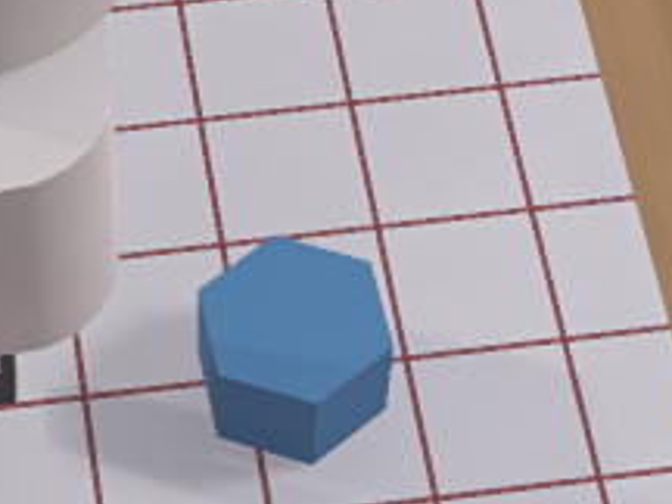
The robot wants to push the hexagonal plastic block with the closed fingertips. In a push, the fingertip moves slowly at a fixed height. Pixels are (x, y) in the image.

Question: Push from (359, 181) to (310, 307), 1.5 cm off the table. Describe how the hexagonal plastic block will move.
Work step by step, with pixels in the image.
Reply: In the image, it goes mostly down.
The center of mass is at (293, 349).
The push's line passes through the center of mass.
Pushing down, through the center of mass, slides it with almost no turn.
Answer: It slides along with almost no turn.
